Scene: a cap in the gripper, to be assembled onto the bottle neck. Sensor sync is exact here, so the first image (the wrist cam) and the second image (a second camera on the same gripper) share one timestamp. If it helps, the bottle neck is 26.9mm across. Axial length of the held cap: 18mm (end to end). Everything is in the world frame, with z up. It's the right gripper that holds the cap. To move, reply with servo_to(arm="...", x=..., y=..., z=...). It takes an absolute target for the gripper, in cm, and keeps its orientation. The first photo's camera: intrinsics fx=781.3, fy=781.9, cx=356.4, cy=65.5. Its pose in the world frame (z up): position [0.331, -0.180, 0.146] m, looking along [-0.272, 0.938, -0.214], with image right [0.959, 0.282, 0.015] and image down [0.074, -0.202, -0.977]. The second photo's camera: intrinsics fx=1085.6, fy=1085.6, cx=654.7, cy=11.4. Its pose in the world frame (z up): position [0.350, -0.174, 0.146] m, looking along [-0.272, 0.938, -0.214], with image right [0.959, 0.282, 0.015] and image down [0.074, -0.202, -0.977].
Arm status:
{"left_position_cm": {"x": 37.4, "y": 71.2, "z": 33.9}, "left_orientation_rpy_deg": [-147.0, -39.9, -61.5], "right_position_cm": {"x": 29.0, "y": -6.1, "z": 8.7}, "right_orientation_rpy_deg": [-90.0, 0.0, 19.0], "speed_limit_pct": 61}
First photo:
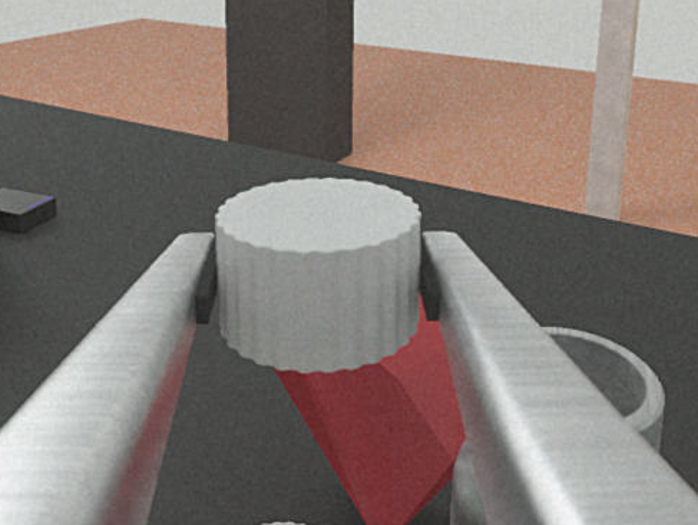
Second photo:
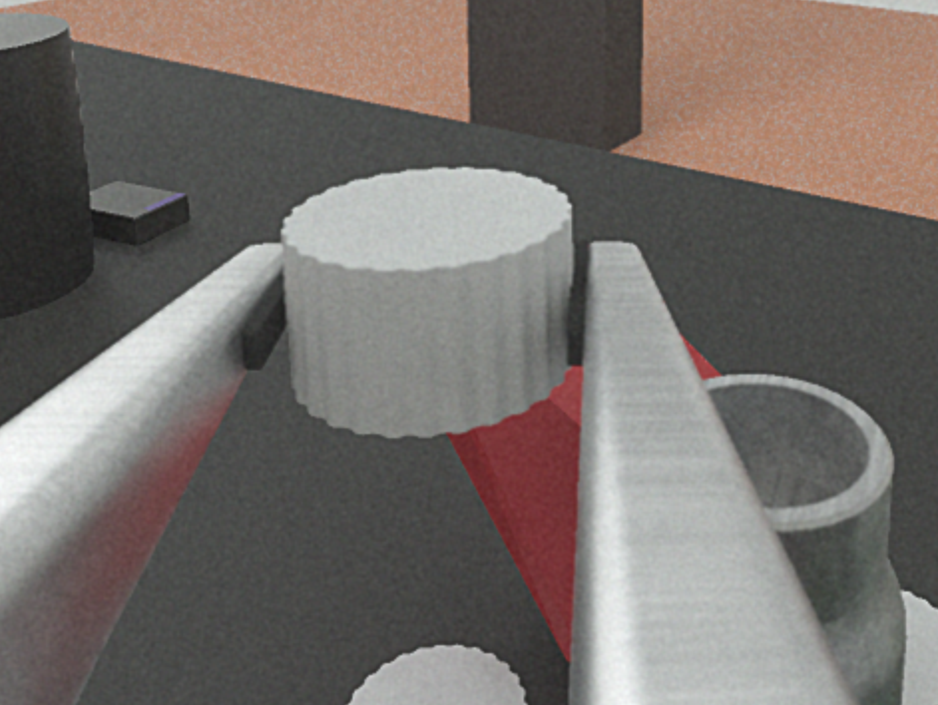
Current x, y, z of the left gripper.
{"x": 37.4, "y": 71.2, "z": 33.9}

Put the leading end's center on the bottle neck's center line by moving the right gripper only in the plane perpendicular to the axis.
servo_to(arm="right", x=32.9, y=-6.2, z=8.7)
